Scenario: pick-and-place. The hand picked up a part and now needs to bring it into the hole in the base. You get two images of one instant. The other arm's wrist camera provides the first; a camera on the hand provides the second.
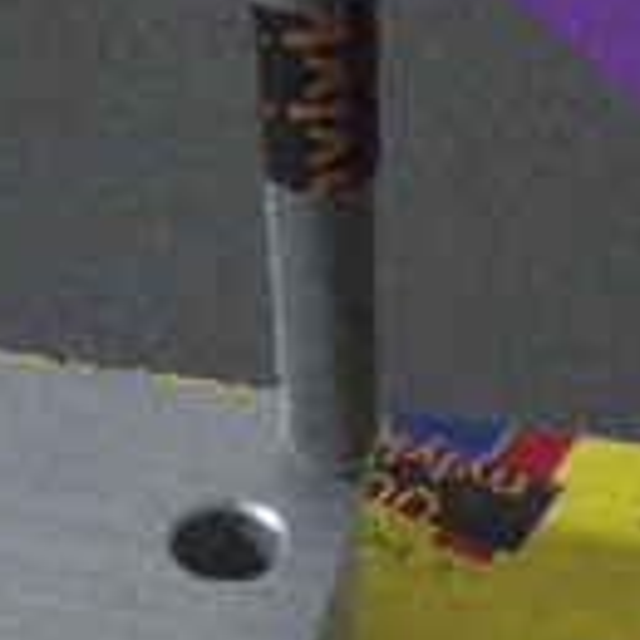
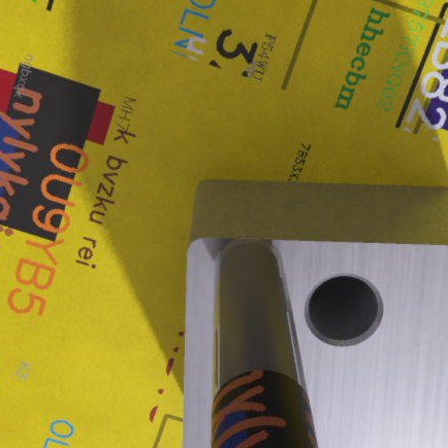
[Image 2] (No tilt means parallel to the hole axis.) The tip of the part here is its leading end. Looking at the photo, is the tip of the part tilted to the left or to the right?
To the right.
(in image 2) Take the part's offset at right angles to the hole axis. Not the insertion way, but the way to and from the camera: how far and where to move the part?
15 mm farther from the camera
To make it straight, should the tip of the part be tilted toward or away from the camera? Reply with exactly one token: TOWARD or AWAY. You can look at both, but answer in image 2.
AWAY
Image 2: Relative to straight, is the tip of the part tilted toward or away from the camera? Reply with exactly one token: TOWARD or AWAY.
TOWARD
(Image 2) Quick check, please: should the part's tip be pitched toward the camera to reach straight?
No
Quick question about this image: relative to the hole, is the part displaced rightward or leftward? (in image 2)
It's displaced leftward.
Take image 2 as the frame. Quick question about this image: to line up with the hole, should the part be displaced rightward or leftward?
It should be displaced rightward.
